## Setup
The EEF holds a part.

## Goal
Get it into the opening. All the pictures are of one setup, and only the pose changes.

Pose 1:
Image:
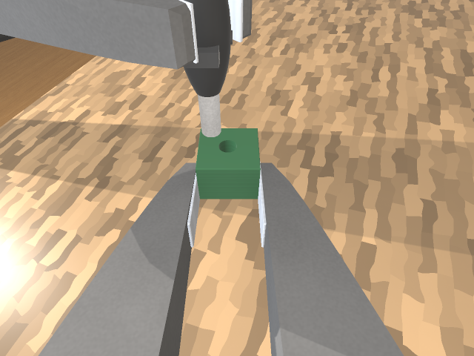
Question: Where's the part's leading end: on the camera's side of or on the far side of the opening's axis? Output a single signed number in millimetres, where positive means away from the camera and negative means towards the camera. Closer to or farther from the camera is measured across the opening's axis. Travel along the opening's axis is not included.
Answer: -9.5
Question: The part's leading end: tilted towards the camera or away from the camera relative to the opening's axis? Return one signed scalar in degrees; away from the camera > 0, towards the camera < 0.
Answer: 0
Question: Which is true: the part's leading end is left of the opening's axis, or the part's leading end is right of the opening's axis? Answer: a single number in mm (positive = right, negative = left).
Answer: -4.9
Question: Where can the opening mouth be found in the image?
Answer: (227, 146)
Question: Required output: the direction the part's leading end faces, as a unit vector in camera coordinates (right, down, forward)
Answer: [0.00, 0.66, 0.75]

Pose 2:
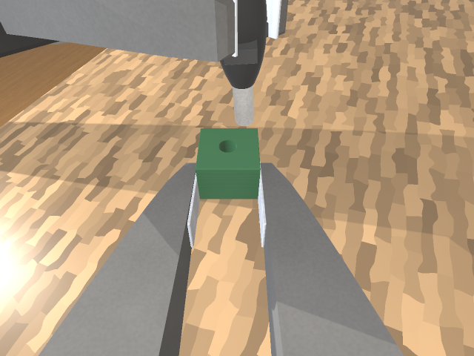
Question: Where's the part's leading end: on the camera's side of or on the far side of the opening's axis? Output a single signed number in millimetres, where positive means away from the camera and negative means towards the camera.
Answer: -5.4
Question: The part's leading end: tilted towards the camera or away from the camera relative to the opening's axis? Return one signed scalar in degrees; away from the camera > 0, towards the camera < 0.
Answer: 5
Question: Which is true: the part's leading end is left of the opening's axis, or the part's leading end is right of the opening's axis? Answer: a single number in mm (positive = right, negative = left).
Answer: 5.3
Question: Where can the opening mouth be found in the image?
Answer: (227, 146)
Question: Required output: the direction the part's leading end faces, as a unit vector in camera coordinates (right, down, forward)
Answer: [0.06, 0.59, 0.81]

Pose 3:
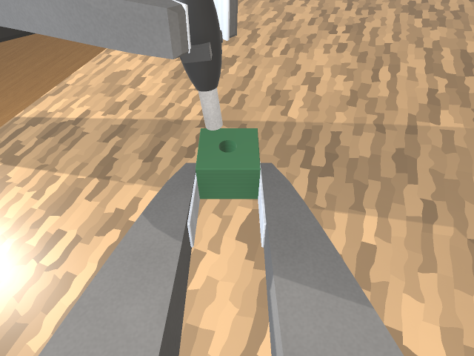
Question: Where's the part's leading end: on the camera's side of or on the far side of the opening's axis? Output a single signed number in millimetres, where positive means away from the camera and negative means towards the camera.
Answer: -0.5
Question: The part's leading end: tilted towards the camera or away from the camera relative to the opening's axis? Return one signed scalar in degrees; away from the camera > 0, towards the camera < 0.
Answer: -6
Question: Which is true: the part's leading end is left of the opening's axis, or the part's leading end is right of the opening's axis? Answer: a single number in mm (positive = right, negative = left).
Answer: -4.2
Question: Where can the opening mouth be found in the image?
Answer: (227, 146)
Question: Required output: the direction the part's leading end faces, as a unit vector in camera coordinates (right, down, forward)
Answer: [0.11, 0.73, 0.67]
